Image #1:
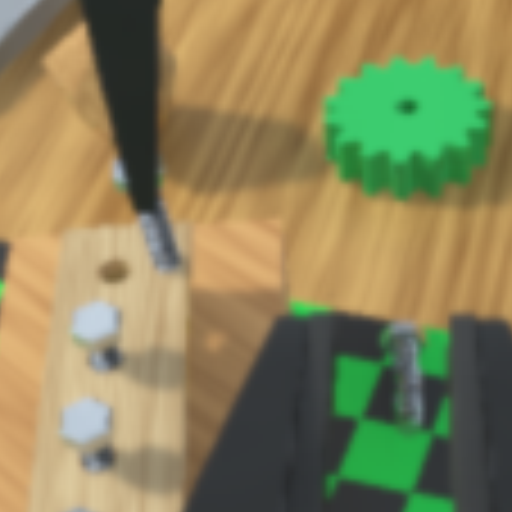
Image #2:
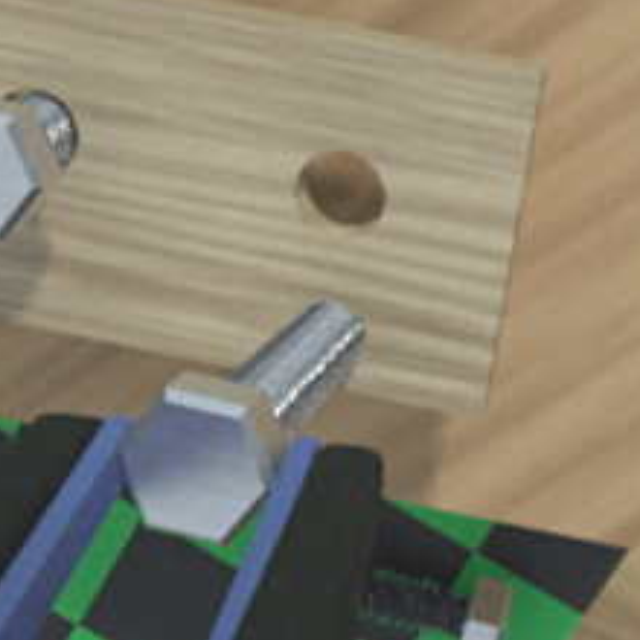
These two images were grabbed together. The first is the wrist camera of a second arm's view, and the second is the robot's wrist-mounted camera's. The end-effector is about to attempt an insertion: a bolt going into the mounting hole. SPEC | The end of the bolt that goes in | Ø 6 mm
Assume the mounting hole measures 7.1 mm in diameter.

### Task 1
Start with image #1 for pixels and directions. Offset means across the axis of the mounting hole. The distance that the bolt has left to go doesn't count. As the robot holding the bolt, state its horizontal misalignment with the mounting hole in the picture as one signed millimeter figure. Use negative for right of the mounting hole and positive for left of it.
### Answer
-11 mm
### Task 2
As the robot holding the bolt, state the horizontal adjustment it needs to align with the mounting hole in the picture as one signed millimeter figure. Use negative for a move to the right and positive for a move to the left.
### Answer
+11 mm
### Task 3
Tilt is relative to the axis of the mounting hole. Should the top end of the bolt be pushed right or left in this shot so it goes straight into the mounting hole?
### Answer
Right.
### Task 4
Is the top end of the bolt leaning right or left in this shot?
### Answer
Left.
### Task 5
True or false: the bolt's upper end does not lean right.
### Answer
true
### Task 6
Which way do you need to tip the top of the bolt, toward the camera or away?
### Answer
away
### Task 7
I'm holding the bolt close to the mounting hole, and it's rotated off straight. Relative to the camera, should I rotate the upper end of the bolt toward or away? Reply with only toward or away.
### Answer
away
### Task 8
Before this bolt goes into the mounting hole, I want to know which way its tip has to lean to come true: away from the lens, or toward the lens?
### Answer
Toward the lens
